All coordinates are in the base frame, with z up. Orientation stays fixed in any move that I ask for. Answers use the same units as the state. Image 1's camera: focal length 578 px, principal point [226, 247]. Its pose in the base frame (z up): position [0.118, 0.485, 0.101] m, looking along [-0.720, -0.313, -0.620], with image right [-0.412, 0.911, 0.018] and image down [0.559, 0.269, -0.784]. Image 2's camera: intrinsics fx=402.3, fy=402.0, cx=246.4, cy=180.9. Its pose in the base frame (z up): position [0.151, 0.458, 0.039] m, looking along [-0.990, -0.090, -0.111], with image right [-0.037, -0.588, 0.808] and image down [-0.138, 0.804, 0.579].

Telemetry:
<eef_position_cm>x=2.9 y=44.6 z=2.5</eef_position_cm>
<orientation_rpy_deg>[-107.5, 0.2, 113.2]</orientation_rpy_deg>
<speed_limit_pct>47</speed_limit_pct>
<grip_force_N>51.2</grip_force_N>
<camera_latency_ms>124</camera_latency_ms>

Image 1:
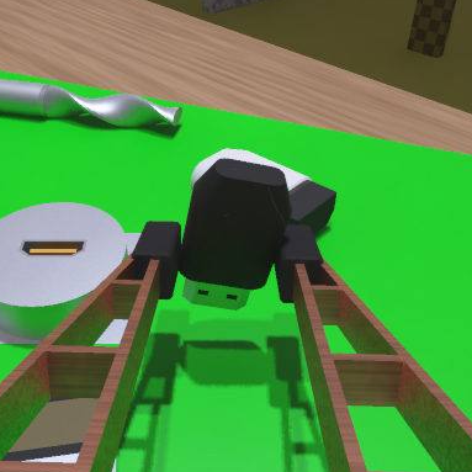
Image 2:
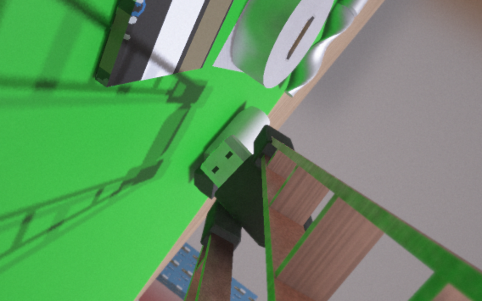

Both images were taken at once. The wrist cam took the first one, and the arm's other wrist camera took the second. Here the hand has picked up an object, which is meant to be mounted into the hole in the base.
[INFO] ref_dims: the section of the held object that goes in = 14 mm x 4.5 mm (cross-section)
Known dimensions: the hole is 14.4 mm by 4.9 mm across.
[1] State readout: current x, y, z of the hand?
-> x=2.9 y=44.6 z=2.5
